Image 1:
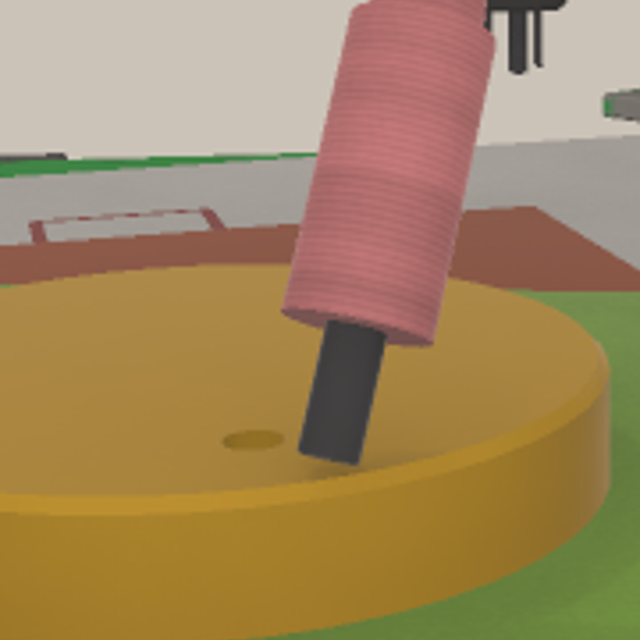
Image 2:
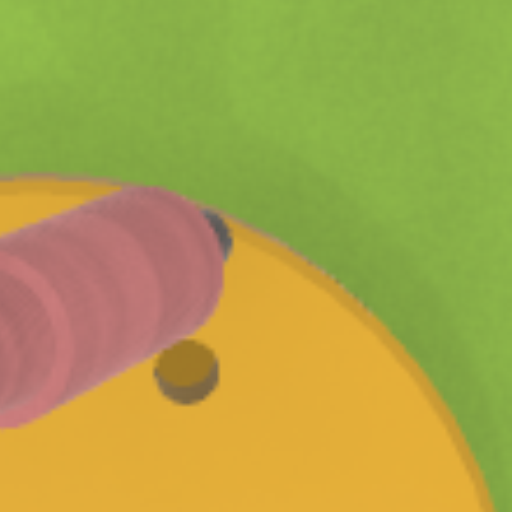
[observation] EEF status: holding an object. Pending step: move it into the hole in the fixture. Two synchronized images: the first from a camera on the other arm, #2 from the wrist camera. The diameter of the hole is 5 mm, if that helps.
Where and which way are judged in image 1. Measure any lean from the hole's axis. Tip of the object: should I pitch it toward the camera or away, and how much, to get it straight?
Away, 22°

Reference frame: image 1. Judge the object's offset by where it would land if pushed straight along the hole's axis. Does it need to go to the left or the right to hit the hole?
left

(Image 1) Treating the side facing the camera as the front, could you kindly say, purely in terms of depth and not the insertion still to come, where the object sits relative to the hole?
In front of it

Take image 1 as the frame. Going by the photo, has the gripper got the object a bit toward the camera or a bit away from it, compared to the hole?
A bit toward the camera, 8.7 mm.

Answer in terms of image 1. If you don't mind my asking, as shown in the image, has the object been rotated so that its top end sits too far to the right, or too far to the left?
Its top end sits 15° too far to the right.

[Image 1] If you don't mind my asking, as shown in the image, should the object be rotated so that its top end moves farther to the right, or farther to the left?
Its top end should move 15° farther to the left.
